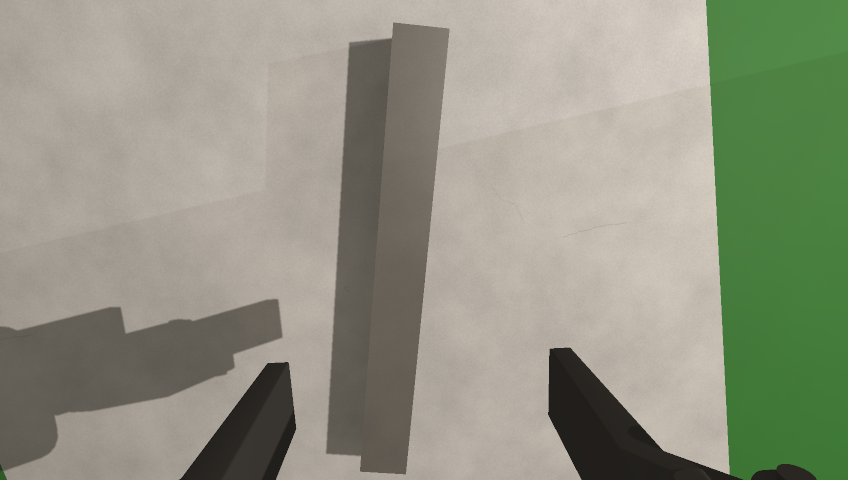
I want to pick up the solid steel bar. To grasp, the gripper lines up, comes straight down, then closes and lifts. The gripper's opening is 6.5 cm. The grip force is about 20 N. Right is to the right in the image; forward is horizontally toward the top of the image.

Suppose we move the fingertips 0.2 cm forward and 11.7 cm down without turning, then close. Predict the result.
It's held firmly, and lifts cleanly.

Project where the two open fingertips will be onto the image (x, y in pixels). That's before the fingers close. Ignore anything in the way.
(351, 267) and (480, 261)

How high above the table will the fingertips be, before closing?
1.6 cm

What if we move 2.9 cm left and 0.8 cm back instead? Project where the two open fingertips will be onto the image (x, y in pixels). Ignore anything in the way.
(180, 427) and (436, 413)

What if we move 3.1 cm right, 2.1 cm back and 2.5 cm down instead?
(413, 411) and (616, 400)

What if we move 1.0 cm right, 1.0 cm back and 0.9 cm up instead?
(329, 453) and (599, 437)

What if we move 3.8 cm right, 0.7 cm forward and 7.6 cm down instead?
(429, 280) and (584, 272)
